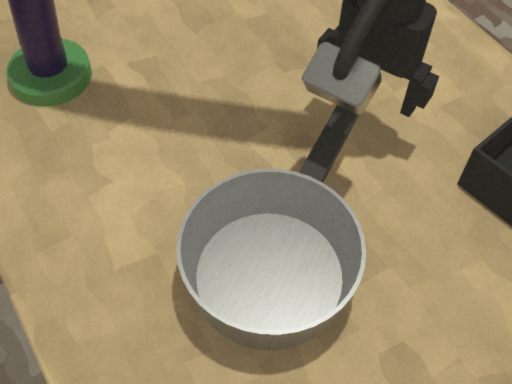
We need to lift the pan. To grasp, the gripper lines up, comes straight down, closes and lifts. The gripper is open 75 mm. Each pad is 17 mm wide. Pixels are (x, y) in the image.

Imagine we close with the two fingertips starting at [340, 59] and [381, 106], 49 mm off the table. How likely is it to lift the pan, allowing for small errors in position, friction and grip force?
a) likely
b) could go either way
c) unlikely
c
